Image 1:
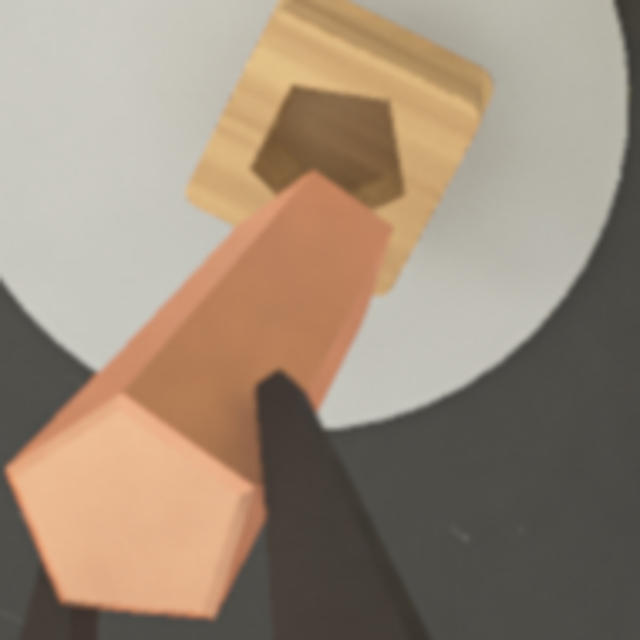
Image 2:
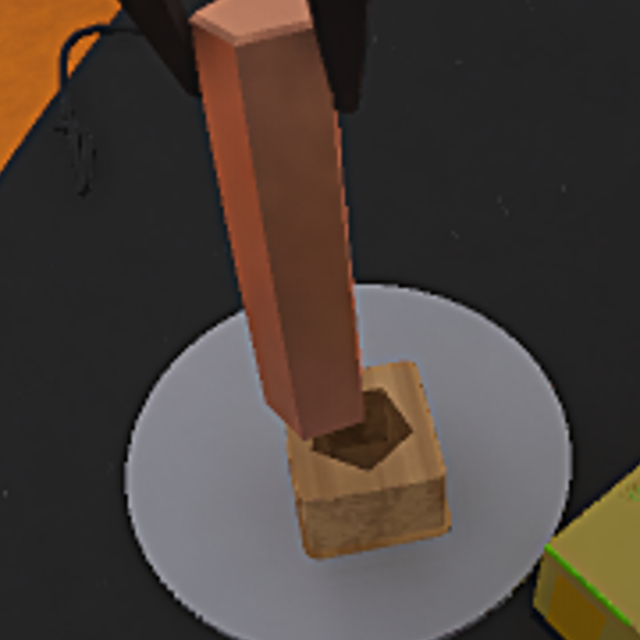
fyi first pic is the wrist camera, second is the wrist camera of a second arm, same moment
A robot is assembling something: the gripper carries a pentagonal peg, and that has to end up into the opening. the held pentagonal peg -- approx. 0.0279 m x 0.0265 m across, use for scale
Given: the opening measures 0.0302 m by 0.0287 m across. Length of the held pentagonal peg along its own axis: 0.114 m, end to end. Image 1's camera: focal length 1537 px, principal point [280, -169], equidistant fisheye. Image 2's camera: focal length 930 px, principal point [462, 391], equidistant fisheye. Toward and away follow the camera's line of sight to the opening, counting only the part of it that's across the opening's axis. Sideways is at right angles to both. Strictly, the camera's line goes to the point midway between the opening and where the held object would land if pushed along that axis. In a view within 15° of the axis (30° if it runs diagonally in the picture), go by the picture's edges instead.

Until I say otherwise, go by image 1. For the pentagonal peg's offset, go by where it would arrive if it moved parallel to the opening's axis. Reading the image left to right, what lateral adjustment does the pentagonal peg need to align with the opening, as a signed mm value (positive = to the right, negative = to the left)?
-4.4 mm
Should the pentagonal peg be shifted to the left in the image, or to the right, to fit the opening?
It should be shifted to the left.
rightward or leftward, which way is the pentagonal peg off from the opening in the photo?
rightward
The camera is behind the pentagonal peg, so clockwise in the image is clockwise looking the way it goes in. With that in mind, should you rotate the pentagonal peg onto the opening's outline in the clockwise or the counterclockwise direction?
Rotate it in the counterclockwise direction.
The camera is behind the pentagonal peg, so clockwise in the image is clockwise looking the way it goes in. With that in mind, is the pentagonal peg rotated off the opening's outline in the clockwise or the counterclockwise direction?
It's rotated off in the clockwise direction.
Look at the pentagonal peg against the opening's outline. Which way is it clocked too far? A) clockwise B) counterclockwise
A
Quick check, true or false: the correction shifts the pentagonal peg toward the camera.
True
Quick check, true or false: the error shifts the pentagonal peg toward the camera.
False
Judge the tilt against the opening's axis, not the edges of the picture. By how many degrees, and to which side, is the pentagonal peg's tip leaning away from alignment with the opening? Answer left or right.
4 degrees, right
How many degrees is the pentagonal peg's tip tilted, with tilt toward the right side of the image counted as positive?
4°
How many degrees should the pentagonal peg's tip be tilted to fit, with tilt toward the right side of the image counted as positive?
-4°
